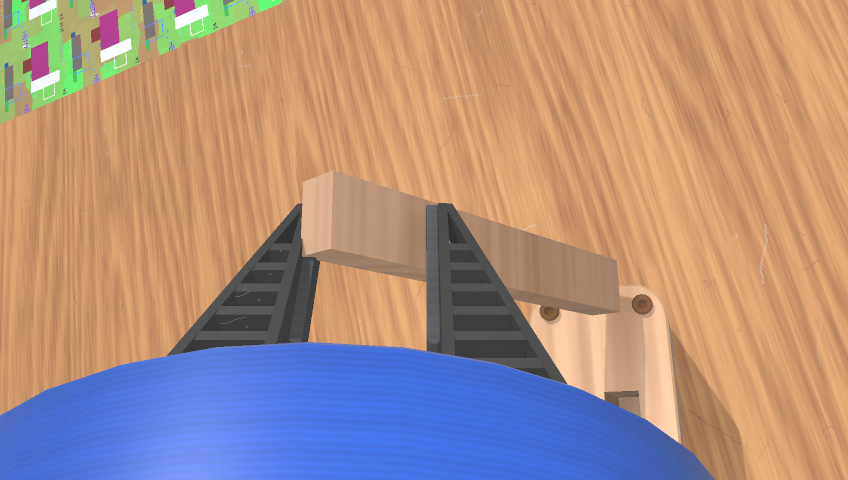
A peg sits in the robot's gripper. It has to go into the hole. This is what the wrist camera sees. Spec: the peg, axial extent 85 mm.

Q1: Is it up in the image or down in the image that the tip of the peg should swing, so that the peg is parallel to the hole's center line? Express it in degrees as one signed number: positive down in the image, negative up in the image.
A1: 0
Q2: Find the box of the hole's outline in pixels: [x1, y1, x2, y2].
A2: [604, 390, 643, 446]
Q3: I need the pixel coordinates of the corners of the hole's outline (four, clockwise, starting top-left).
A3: (604, 391), (638, 390), (643, 446), (608, 446)
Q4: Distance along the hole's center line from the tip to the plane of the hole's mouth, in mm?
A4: Hard to tell from nearly end-on: probably 0 to 13 mm. A side view would settle it.
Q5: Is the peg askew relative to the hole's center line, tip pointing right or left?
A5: Right
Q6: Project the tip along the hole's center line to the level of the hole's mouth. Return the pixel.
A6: (608, 294)
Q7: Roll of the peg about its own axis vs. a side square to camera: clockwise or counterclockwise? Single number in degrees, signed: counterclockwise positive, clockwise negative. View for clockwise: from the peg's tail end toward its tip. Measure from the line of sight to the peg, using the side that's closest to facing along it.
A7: 20
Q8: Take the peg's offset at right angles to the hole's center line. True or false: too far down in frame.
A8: False
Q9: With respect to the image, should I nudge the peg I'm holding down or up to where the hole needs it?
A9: down
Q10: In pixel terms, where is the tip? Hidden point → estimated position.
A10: (604, 287)
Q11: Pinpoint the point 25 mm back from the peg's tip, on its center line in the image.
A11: (542, 272)
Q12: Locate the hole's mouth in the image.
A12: (623, 418)
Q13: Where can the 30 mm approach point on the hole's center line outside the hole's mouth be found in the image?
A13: (610, 417)
